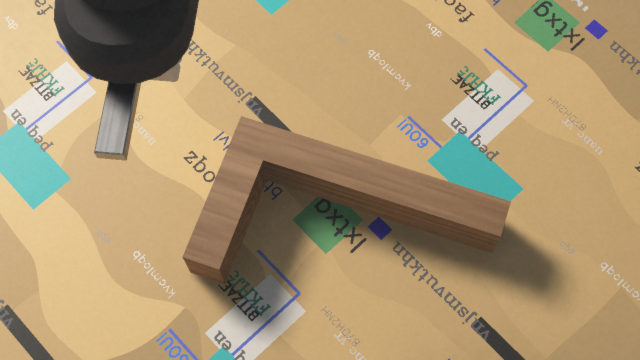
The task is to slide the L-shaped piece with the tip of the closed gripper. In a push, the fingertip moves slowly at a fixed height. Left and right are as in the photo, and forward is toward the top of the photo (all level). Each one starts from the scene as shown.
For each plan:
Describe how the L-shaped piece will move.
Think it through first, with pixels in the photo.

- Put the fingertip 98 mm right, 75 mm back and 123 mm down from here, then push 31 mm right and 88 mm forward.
Center of mass: (325, 194)
Path: (384, 300) to (437, 143)
Looking along the push, its line passes 48 mm right of the center of mass.
Pushing on the right turns it counterclockwise.
Answer: It slides, and turns counterclockwise by about 35° (seen from above).

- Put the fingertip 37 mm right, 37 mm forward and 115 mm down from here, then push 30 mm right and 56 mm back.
Center of mass: (325, 194)
Path: (270, 100) to (324, 195)
Looking along the push, its line passes 1 mm right of the center of mass.
The fingertip meets that side 47° from head-on, so it slides along it, and the force ends up right of the center of mass.
That turns it counterclockwise.
Answer: It slides, and turns counterclockwise by about 15° (seen from above).

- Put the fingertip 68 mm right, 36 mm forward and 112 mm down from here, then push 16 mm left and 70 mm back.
Center of mass: (325, 194)
Path: (325, 99) to (295, 221)
Looking along the push, its line passes 11 mm right of the center of mass.
Pushing on the right turns it counterclockwise.
Answer: It slides, and turns counterclockwise by about 30° (seen from above).

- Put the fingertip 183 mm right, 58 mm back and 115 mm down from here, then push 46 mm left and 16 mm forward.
Center of mass: (325, 194)
Path: (548, 263) to (456, 233)
The line of the push goes through the center of mass.
That leaves almost no lever to turn it.
Answer: It slides along with almost no turn.
